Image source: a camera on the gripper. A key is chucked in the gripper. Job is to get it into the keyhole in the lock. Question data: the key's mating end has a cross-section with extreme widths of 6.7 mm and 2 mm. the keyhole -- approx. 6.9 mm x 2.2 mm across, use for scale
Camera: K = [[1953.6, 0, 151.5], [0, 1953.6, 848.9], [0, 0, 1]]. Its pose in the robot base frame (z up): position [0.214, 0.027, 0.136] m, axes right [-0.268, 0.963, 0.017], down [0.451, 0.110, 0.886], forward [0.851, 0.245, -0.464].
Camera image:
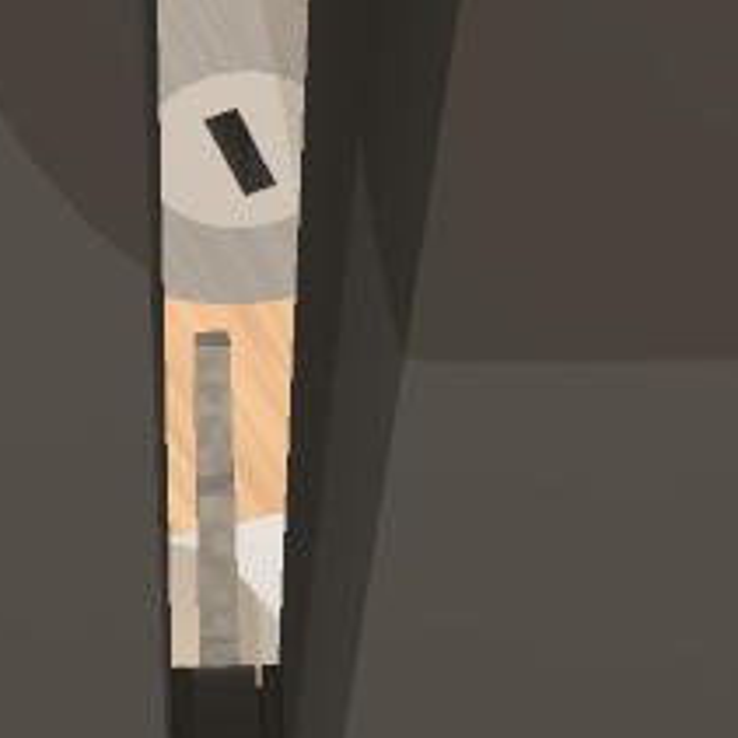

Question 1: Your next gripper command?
Turn the key 23 degrees counterclockwise, as seen from its tail end. Shift the key 2.3 mm right and 2.2 mm to the far side. Then slide it straight in.
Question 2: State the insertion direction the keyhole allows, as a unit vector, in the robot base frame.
[0.00, 0.00, -1.00]
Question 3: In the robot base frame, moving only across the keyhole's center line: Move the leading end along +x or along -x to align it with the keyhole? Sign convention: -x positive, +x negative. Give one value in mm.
-1.3
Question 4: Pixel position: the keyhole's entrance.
x=240, y=152
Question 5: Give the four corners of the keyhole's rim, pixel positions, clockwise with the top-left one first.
x=203, y=119, x=236, y=107, x=277, y=184, x=244, y=196
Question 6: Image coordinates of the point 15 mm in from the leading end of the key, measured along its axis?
x=216, y=550
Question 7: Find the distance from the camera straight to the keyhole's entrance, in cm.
13.2 cm
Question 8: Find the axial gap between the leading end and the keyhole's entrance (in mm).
17.6
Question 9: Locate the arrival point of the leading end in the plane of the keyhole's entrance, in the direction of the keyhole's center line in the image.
x=202, y=128
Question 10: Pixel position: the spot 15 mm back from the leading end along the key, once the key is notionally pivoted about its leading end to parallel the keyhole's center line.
x=219, y=553
